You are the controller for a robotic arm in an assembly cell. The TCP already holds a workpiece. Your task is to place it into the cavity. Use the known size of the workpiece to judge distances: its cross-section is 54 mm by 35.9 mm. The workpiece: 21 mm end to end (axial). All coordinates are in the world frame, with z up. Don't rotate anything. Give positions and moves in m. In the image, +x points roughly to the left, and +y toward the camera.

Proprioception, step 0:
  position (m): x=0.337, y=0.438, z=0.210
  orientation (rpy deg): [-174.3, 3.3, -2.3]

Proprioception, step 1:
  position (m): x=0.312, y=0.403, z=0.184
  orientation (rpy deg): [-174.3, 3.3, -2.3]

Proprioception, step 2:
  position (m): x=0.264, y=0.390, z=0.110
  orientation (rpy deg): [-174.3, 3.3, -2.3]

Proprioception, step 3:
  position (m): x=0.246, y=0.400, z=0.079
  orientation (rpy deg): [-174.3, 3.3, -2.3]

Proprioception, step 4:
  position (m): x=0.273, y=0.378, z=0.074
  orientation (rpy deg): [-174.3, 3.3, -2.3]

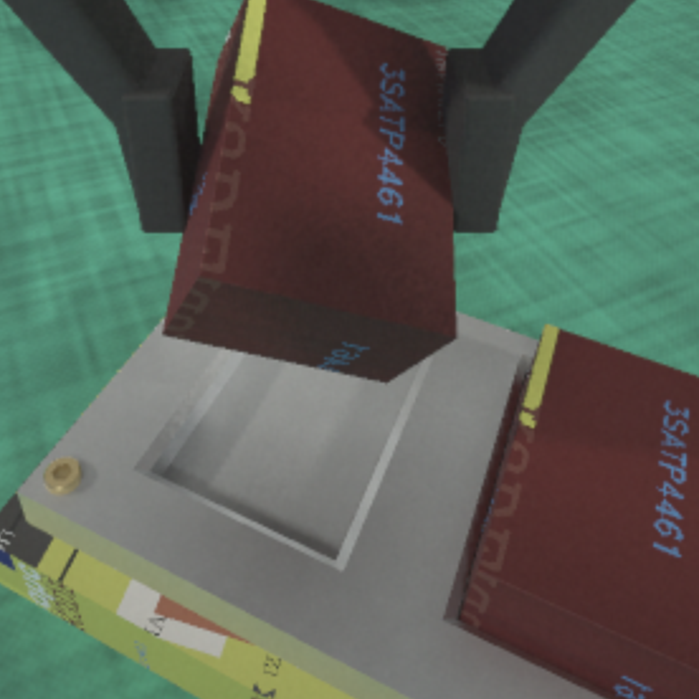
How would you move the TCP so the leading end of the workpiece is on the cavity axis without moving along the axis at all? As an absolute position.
x=0.269, y=0.383, z=0.074
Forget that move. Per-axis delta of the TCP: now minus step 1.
x=-0.039, y=-0.025, z=-0.110
